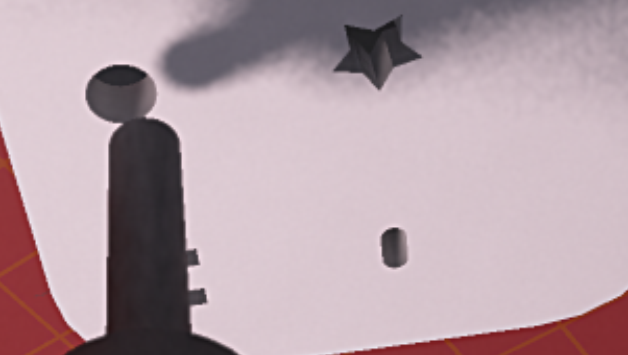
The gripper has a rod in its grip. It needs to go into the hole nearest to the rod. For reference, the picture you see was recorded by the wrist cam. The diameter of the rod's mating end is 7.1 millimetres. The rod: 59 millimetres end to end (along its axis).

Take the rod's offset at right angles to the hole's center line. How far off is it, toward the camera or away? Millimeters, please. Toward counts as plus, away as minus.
+1.9 mm
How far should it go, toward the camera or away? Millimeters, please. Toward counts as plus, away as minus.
-1.9 mm
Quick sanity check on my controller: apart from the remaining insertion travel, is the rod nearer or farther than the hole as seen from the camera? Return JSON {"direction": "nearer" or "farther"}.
{"direction": "nearer"}
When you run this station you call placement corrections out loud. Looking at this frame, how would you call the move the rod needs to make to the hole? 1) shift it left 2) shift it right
1
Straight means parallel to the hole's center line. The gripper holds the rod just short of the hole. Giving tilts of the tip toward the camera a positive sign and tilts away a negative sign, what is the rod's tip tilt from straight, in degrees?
-2°
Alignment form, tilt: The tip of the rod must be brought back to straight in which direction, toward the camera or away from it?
The tip must be brought back 2° toward the camera.
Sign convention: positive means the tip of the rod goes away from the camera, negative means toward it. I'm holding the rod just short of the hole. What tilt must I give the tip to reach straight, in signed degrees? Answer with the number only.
-2
